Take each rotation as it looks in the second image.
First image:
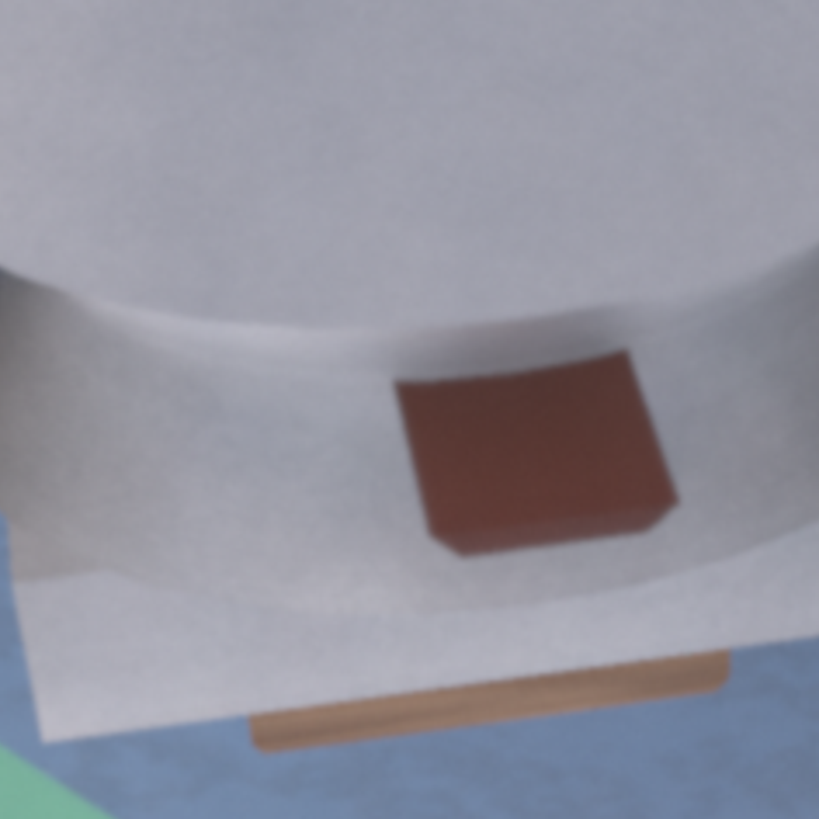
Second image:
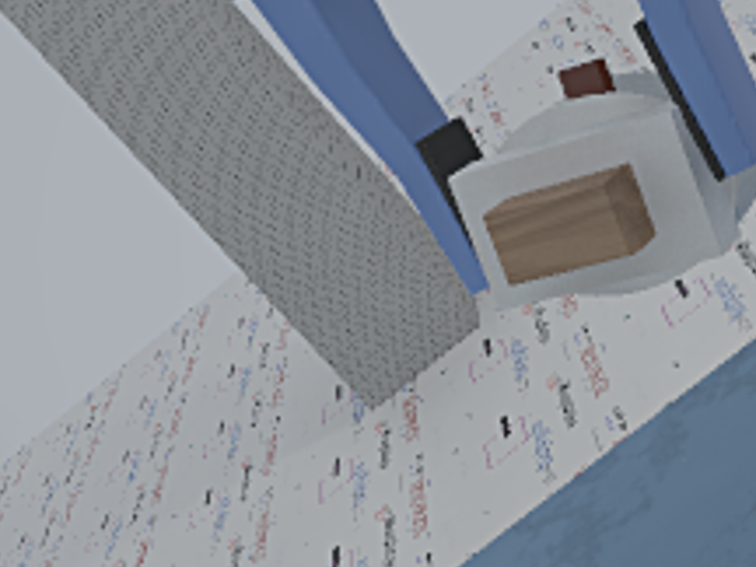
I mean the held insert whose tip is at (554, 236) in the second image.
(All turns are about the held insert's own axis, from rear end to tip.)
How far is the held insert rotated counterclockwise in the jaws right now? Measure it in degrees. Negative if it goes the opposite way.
-8.9
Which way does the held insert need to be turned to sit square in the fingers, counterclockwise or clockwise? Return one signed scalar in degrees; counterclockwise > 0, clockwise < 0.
8.9
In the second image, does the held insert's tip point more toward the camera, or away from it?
toward
